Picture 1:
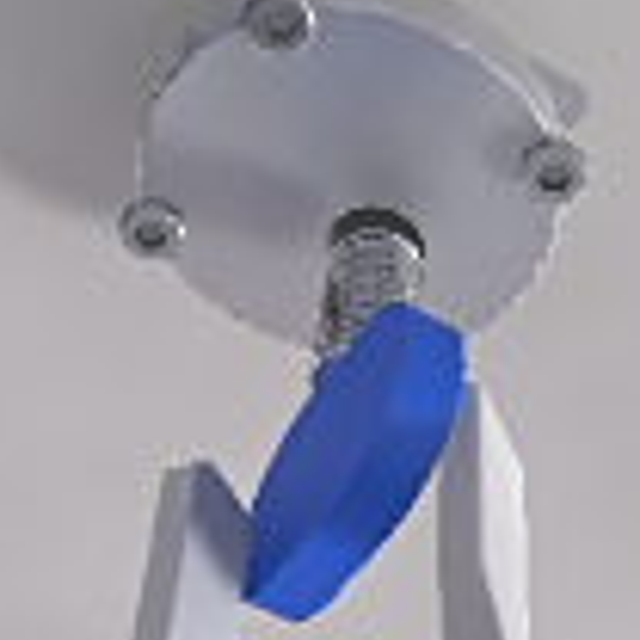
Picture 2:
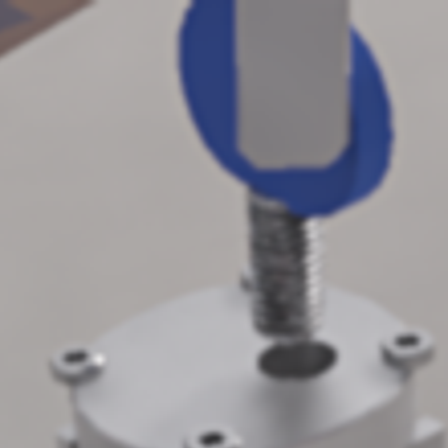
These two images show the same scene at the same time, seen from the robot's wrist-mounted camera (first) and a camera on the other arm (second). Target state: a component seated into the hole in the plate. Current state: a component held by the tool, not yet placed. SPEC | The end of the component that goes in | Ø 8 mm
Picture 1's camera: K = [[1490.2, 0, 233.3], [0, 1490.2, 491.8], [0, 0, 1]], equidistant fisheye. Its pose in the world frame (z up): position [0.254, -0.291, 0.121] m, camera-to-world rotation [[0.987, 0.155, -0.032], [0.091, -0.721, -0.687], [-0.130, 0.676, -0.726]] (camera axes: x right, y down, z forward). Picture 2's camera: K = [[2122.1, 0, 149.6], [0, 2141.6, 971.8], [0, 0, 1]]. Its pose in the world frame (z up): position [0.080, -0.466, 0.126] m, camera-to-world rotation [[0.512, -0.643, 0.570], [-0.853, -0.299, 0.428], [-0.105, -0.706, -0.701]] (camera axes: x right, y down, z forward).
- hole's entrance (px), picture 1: [374, 250]
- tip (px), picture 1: [377, 264]
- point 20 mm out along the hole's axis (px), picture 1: [359, 391]
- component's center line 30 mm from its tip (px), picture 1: [334, 520]
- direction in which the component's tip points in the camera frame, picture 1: [0.17, -0.72, 0.68]
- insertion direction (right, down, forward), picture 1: [0.13, -0.68, 0.73]
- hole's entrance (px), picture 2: [297, 359]
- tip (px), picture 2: [287, 323]
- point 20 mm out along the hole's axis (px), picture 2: [286, 176]
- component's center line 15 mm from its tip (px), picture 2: [285, 190]
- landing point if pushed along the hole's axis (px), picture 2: [289, 356]
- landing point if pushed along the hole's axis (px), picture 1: [379, 240]
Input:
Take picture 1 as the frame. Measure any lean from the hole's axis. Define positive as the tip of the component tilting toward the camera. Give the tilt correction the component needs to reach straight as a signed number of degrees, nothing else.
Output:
-4
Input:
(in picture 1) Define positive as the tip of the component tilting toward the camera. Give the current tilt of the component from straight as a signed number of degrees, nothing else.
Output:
4
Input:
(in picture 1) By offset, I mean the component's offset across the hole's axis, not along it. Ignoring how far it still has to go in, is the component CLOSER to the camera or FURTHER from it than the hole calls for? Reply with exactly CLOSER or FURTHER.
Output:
CLOSER
